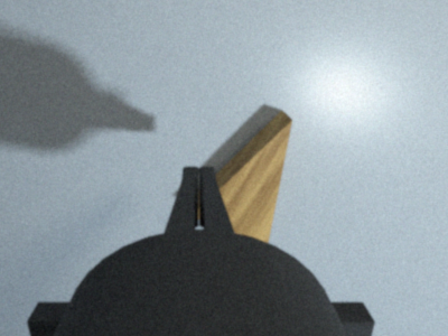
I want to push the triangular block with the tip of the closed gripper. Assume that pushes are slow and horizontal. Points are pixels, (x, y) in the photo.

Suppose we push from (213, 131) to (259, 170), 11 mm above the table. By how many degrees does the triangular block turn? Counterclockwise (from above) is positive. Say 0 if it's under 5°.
-31
